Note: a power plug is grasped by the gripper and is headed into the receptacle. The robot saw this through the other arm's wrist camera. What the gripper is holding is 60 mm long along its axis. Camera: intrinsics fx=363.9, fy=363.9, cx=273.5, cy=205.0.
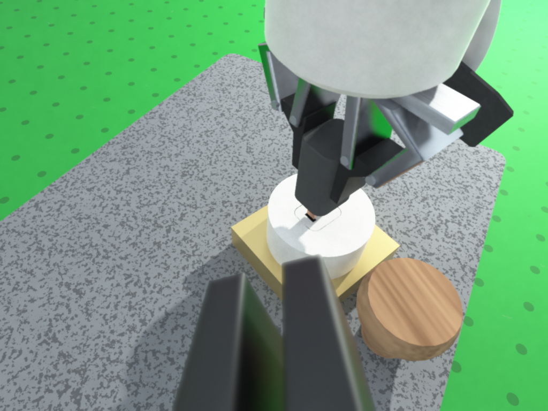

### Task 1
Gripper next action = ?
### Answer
It's lined up and straight, so guide it straight in.
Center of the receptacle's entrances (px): (317, 212)
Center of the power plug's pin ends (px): (318, 210)
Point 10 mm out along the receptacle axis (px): (320, 202)
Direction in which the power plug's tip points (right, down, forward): [-0.05, 0.62, 0.78]
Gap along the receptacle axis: 1.4 mm
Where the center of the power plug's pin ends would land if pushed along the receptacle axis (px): (318, 212)
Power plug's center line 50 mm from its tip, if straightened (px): (332, 152)
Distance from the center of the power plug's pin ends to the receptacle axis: 0.1 mm
